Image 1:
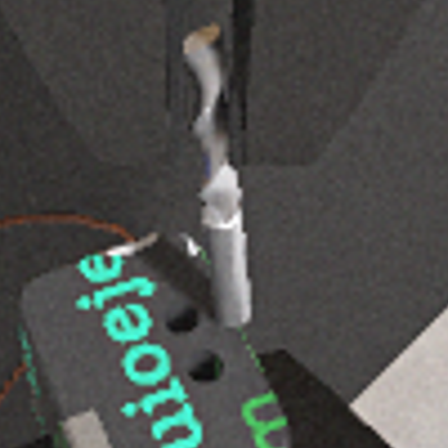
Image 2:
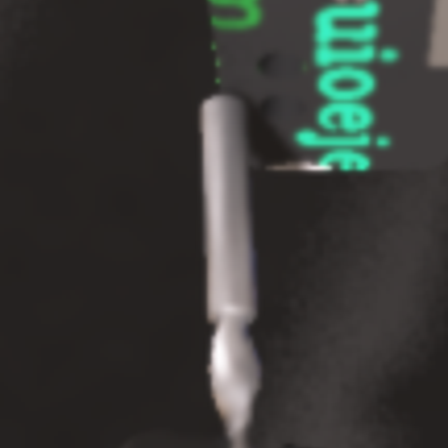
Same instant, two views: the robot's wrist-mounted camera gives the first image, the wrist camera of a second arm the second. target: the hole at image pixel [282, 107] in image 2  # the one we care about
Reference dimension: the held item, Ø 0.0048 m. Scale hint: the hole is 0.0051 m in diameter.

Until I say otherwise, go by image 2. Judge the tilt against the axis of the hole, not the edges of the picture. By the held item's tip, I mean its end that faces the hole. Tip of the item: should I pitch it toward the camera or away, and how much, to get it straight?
Away, 2°
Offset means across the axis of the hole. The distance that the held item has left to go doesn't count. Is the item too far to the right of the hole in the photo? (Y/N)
N
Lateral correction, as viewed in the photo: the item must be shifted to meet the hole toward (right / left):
Right
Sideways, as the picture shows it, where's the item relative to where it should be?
Too far left
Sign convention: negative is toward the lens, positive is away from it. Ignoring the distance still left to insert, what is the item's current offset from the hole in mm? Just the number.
-2.3
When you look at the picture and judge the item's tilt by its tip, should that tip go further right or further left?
The tip should go further right.
